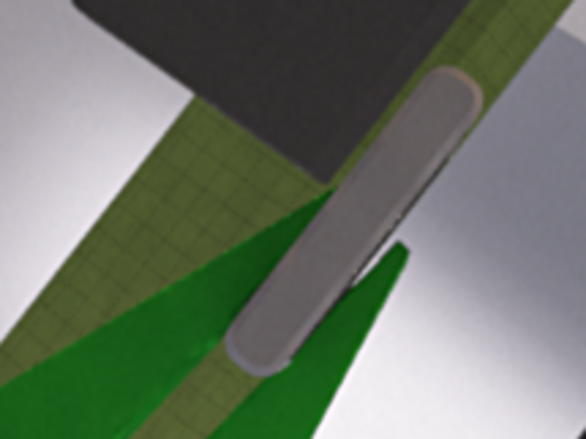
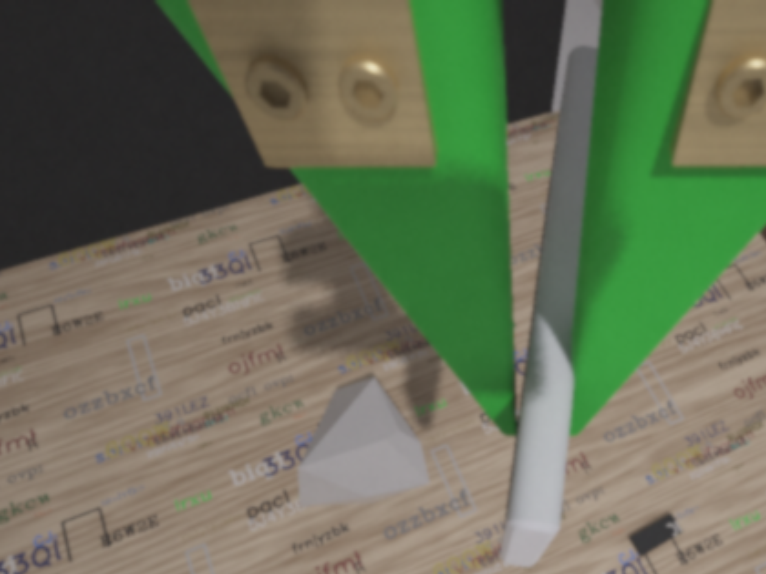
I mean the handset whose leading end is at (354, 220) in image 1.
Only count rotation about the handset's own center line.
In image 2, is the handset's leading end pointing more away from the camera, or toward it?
away

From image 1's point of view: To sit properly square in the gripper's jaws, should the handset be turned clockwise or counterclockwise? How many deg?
clockwise, 5 degrees

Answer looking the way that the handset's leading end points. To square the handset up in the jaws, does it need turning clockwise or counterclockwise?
counterclockwise

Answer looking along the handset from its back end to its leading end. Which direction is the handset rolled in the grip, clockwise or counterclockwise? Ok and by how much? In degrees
clockwise, 5 degrees

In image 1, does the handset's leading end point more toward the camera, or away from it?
toward

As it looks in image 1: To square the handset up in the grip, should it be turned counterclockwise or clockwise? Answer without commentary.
clockwise
